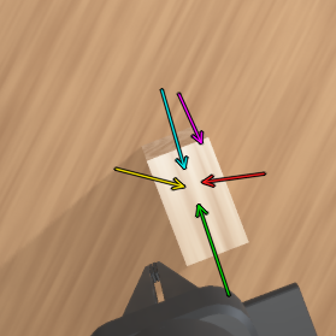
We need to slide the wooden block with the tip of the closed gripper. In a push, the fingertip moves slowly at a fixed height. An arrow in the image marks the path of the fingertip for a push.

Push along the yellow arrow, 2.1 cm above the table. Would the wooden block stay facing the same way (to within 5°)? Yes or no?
No
